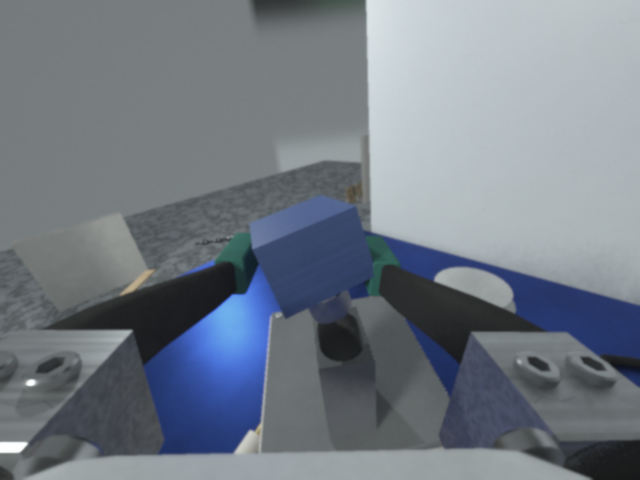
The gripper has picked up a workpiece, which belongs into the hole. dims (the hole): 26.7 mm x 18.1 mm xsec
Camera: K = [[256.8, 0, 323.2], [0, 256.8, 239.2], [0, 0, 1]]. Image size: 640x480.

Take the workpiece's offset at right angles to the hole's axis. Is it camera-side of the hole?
No.
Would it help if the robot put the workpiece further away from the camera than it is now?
No
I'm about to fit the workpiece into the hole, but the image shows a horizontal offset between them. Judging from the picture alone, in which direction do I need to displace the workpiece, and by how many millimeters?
Right, 3.1 mm.
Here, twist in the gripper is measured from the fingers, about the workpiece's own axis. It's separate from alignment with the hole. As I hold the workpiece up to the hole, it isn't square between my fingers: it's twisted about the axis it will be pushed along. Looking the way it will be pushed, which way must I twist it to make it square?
Clockwise
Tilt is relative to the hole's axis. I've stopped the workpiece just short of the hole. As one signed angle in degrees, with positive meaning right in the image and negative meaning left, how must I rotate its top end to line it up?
12.6°
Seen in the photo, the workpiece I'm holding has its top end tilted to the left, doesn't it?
Yes
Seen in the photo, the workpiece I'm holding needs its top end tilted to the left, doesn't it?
No
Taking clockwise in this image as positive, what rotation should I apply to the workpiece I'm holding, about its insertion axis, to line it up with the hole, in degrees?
+11.9°
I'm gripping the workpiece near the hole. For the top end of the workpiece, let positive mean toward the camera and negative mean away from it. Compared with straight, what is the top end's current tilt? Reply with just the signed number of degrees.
-6.2
